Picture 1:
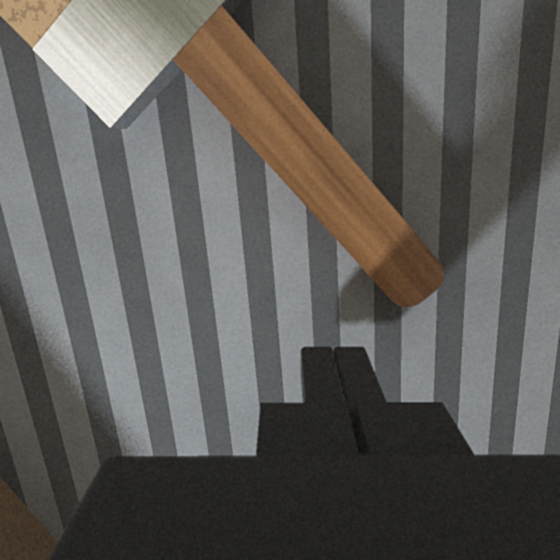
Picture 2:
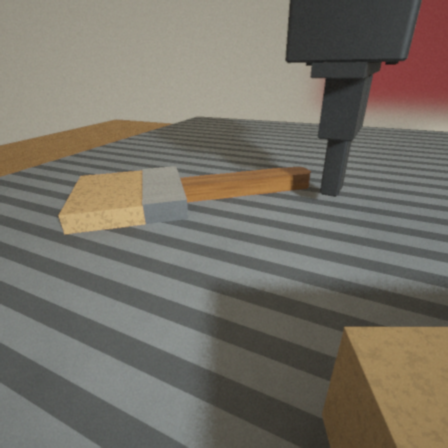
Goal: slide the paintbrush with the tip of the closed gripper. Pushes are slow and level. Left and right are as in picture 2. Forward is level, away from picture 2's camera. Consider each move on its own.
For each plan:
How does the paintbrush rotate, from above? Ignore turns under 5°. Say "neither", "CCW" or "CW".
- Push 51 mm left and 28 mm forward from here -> CCW
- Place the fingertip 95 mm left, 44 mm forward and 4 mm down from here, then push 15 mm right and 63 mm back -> CW
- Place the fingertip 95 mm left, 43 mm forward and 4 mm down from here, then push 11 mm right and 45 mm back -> CW
